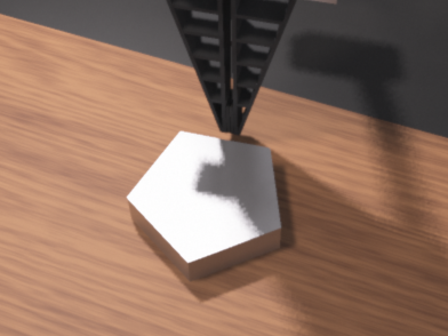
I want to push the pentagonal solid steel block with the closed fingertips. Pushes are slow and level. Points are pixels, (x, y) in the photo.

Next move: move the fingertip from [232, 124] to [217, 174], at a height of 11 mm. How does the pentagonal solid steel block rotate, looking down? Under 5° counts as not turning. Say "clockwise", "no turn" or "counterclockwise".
no turn

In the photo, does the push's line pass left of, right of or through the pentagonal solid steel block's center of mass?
Through it

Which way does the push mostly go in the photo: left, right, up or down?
down
